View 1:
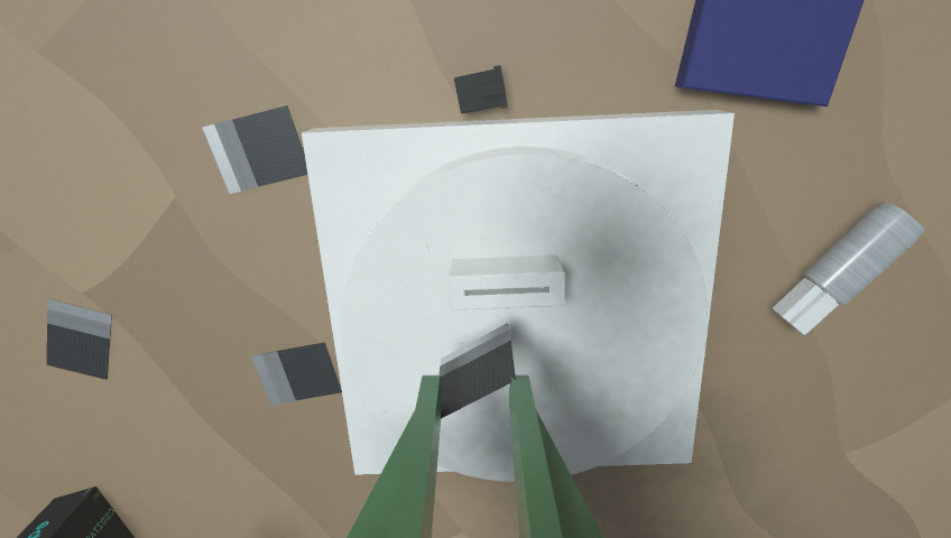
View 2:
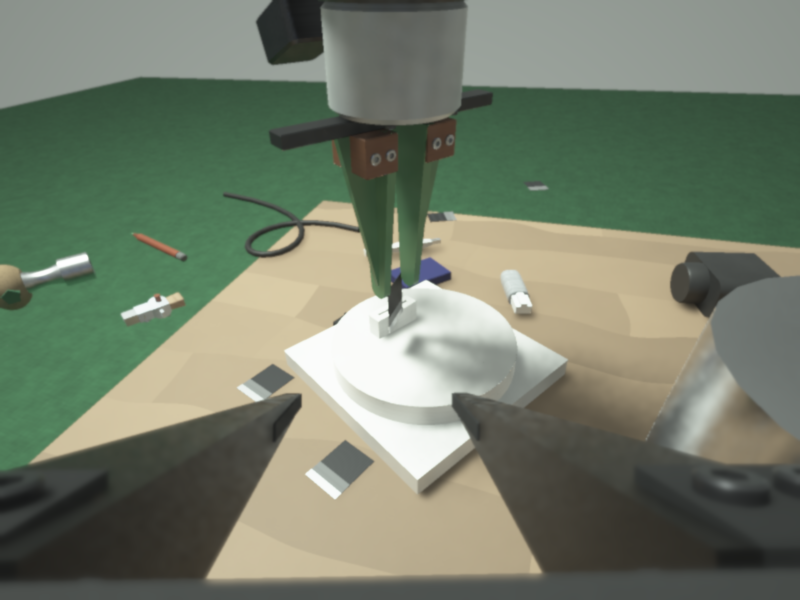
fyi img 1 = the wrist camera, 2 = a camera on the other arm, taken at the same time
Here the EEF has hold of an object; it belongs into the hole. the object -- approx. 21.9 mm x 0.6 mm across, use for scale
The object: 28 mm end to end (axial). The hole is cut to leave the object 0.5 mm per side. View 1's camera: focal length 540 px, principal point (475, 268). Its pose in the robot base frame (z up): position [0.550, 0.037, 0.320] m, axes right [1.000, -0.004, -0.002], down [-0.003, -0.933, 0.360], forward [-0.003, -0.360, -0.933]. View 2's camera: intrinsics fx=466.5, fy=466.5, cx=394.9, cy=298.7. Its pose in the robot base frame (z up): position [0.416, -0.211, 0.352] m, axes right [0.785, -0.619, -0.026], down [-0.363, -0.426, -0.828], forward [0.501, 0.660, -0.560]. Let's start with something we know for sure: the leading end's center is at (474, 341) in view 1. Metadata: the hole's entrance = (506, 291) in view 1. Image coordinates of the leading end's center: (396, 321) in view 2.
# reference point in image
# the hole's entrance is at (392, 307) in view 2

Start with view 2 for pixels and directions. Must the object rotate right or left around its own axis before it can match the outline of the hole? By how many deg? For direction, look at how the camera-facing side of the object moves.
left, 29°

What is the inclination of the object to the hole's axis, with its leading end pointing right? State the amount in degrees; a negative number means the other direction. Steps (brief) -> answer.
Leading end at (396, 321)
20 mm back along its center line: (395, 293)
If it were straight, that would be at (395, 293)
The difference has a component of 0.0 px right
At about 1.77 px/mm, that's 0.0 / 1.77 = 0.0 mm
Its tail end leans asin(0.0 / 20) = 0° that way
So: 0

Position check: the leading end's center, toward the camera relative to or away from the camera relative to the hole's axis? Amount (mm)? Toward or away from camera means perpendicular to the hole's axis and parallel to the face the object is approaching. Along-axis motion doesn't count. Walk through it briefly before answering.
View 2: leading end at (396, 321), hole at (392, 307)
View 1: leading end at (474, 341), hole at (506, 291)
Let g be the gap along the axis, d the offset away from view 2's camera, and s the offset to the right in view 2
s ≈ 1.6 mm
In view 2 it looks -8.4 mm out along the axis: 0.82 g + 0.57 d = -8.4
In view 1 it looks 12.5 mm out along the axis: 0.4 g - 0.65 d + 0.65 s = 12.5
Solving: g = 1.4 mm, d = -16.8 mm
So: toward, 16.8 mm

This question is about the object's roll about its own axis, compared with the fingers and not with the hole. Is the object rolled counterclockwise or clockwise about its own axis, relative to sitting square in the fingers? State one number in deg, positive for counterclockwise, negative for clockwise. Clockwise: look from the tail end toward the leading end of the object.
31

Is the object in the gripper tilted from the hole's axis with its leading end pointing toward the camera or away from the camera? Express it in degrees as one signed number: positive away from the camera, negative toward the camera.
0

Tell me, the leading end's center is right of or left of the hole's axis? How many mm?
right, 1.6 mm

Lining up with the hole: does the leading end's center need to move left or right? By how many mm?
left, 1.6 mm
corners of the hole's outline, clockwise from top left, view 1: (464, 290), (549, 287), (549, 292), (464, 296)
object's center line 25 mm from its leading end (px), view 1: (474, 393)
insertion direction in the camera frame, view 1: [0.00, -0.36, 0.93]
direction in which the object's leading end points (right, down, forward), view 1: [0.00, -0.36, 0.93]
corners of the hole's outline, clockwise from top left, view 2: (377, 314), (405, 299), (407, 300), (379, 315)
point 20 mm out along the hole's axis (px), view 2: (391, 279)
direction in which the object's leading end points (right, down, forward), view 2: [0.03, 0.83, 0.56]
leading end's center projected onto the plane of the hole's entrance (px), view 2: (396, 323)
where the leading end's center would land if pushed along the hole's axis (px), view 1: (474, 338)

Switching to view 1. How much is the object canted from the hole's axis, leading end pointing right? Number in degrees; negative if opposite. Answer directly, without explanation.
0
